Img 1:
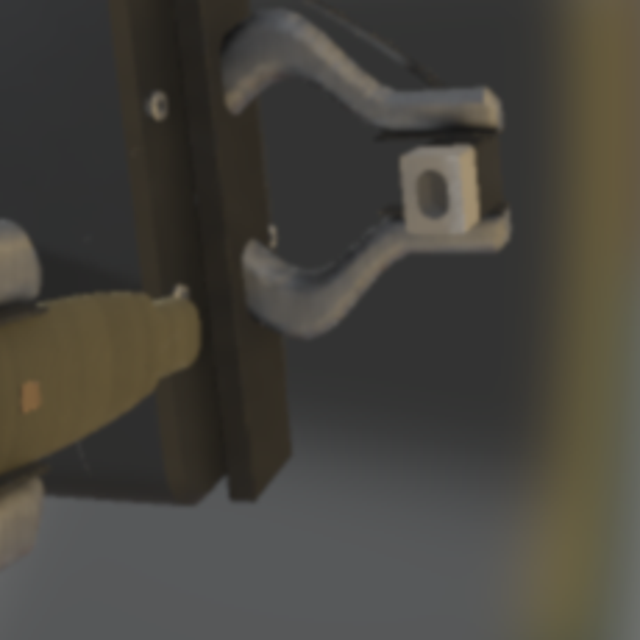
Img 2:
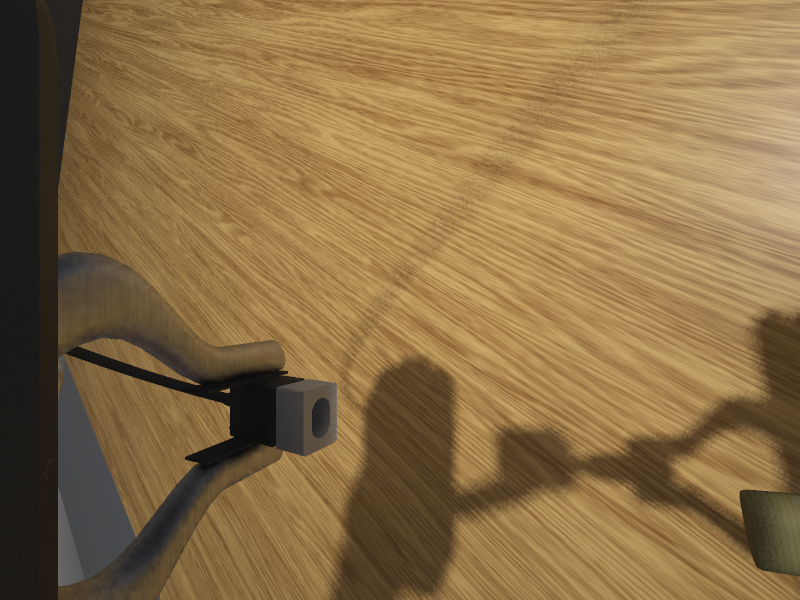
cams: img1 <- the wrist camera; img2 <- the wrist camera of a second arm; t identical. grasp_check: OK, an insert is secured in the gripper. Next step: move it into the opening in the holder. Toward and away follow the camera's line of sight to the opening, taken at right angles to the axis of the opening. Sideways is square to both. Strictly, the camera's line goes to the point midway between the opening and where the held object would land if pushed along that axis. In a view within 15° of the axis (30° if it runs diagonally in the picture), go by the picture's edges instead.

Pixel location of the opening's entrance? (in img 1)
(432, 194)
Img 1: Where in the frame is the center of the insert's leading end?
(179, 331)
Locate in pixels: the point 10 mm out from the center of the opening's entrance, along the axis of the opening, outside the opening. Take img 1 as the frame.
(410, 209)
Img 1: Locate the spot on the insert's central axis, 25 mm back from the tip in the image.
(18, 387)
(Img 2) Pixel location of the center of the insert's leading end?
(748, 528)
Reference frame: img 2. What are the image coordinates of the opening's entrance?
(321, 417)
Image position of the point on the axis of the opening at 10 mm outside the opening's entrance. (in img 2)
(360, 425)
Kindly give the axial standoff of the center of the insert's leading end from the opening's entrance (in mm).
65.4 mm
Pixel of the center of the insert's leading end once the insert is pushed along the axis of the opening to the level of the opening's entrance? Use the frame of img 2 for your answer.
(299, 426)
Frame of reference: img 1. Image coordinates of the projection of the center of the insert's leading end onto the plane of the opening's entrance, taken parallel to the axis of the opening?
(398, 195)
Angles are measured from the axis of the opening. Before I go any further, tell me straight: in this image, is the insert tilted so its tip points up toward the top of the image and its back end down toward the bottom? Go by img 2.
No
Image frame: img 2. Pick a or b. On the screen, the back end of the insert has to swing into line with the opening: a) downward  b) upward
a
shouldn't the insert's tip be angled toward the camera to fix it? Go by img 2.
yes
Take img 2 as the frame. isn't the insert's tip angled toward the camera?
no
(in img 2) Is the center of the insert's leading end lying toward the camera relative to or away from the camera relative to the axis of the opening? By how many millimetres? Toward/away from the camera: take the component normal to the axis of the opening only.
toward, 5.4 mm
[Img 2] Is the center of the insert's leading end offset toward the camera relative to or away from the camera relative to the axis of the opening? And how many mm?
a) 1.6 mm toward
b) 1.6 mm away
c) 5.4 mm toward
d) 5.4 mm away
c
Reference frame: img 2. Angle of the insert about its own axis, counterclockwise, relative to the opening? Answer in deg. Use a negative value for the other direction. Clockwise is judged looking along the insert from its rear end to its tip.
-1
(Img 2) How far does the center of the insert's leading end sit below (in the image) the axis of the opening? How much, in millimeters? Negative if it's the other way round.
+2.5
